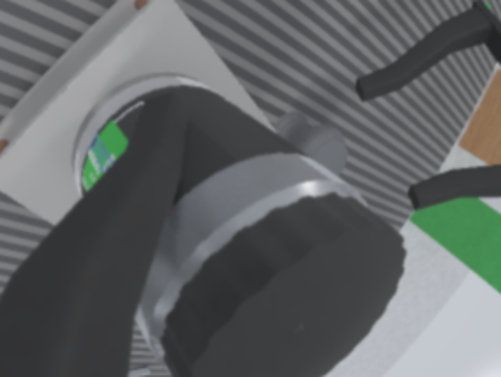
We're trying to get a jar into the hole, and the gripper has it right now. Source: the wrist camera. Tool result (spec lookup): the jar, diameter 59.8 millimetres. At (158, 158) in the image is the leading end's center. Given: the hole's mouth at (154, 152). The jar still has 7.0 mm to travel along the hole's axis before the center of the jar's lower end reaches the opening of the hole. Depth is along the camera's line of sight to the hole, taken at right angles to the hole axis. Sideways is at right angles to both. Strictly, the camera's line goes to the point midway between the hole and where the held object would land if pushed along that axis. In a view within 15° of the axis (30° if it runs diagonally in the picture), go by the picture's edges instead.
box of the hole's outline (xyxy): [72, 72, 228, 220]
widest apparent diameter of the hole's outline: 166 px
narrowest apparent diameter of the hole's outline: 137 px
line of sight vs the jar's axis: 35°
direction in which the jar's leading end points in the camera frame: [-0.42, -0.40, 0.81]
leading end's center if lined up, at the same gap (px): (161, 161)
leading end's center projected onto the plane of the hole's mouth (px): (151, 148)

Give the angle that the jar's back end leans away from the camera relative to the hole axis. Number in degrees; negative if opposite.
-1

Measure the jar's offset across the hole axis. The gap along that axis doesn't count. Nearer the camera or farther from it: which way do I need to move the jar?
Farther from it.
